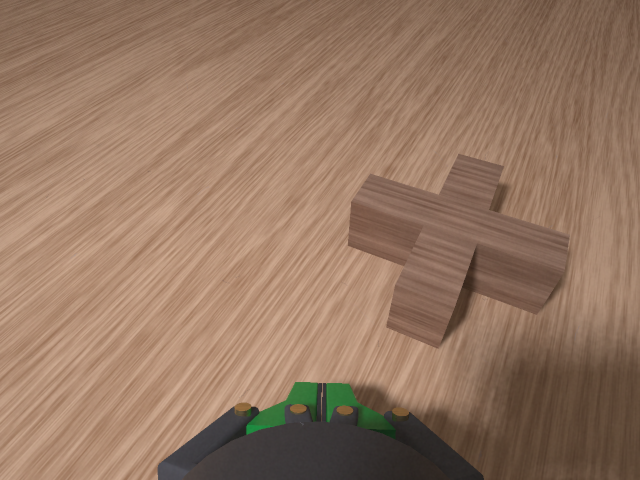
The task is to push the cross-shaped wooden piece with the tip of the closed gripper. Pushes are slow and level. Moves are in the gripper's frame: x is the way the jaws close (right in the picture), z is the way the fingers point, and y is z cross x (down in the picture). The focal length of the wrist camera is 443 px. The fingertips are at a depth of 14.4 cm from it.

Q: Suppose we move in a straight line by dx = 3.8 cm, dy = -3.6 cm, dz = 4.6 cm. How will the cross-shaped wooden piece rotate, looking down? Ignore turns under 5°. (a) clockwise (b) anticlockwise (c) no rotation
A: c
